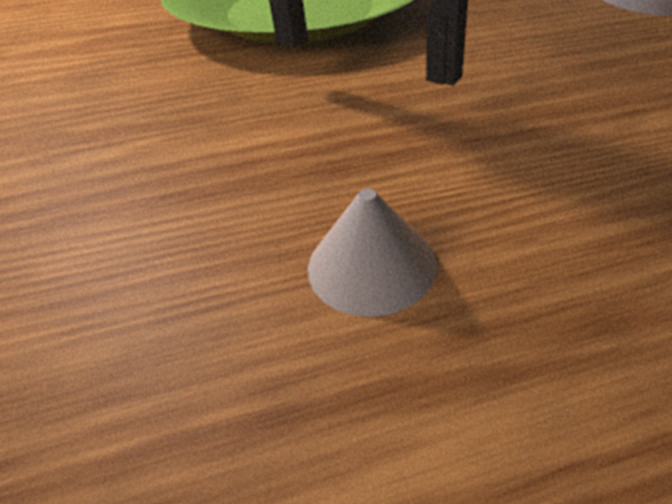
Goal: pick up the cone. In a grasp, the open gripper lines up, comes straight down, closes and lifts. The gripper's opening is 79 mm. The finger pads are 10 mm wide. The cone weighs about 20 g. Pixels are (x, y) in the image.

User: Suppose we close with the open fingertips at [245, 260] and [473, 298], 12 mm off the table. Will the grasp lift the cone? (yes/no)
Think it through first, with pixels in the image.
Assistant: Way in: clear.
The fingers overlap it by 6 mm from their tips.
They meet a corner or a slope.
That's too steep for friction to hold.
Answer: no
